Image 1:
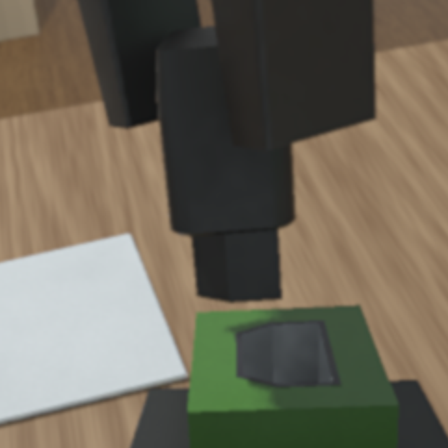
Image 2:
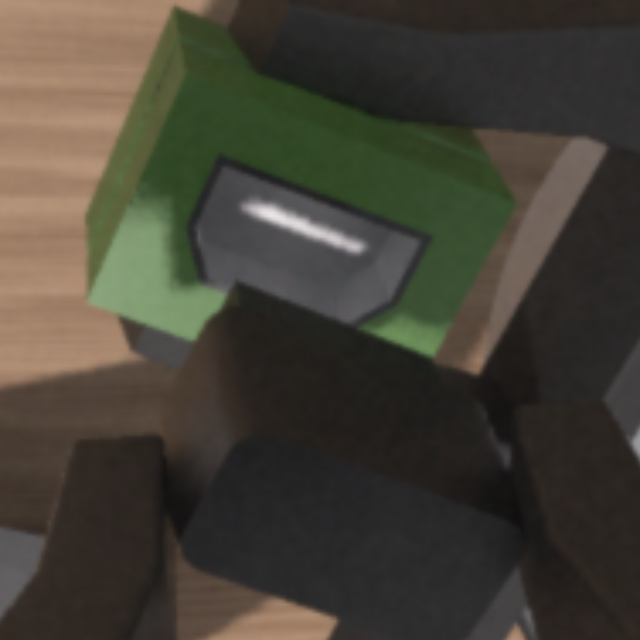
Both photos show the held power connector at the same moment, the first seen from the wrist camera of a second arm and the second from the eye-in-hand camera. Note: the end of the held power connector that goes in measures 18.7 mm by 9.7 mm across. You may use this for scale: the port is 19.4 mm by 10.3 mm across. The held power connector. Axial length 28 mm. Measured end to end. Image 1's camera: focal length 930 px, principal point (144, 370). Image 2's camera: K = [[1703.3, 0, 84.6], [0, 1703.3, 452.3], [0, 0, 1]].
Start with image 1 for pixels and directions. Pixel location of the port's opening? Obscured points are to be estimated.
(283, 352)

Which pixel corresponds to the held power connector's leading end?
(239, 275)

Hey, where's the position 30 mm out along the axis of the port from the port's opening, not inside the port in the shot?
(279, 108)

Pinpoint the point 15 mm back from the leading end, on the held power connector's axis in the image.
(230, 150)

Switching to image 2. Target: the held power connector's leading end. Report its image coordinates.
(308, 363)

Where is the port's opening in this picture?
(298, 253)

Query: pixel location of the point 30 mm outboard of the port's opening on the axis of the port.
(343, 411)

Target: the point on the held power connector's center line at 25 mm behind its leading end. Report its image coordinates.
(348, 526)

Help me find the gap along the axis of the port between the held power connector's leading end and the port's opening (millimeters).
11 mm

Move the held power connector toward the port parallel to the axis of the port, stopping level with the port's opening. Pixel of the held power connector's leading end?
(294, 309)

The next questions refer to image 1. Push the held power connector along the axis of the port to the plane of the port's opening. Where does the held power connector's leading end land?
(243, 360)

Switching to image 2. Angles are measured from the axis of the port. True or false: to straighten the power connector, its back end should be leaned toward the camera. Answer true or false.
true

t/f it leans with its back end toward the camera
false

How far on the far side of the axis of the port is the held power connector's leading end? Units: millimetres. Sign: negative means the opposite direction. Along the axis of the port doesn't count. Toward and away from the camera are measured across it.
5

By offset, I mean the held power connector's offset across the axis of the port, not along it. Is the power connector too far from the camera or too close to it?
Too far from the camera, by 5 mm.

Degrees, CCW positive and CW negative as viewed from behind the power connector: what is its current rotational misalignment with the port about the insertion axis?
-1.6°

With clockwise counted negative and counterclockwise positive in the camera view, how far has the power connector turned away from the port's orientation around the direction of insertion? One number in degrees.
-1.6°

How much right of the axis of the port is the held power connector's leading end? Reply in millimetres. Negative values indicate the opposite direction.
-2

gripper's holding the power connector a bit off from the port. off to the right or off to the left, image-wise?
to the left

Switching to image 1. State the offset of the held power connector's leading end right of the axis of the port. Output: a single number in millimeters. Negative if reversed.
-5

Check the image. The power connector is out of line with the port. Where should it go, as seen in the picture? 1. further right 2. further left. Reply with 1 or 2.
1
